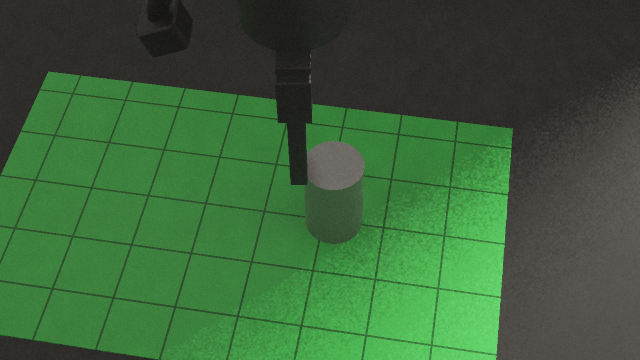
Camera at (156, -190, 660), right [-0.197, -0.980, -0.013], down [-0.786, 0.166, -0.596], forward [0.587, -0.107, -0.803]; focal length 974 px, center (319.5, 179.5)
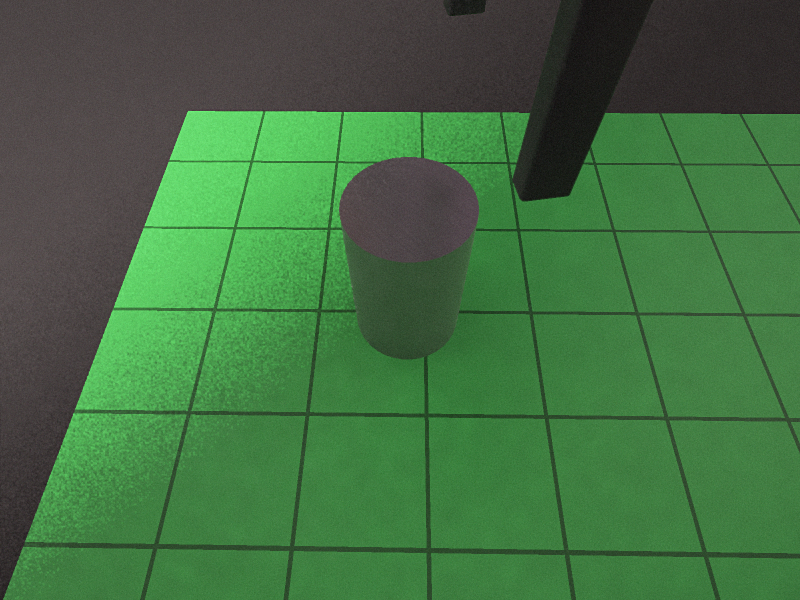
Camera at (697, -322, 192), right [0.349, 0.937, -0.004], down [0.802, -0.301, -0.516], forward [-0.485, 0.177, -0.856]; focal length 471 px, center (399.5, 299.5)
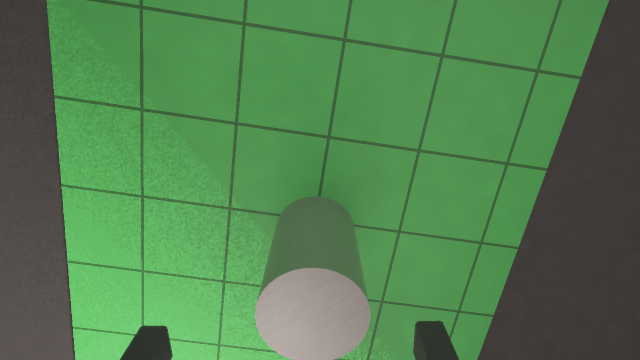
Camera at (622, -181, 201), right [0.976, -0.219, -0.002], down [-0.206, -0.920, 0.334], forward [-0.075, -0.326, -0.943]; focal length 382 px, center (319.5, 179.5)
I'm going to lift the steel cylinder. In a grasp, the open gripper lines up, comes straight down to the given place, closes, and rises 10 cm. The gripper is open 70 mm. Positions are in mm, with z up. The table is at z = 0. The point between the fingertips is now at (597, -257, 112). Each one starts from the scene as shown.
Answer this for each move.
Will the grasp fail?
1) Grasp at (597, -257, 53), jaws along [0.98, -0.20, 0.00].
Yes.
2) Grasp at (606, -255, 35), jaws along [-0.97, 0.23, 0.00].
Yes.
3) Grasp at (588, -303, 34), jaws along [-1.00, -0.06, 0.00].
Yes.
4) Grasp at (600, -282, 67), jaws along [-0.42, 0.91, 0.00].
No.
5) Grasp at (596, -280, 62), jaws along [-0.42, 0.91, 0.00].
No.
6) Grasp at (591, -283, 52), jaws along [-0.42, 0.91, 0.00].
No.
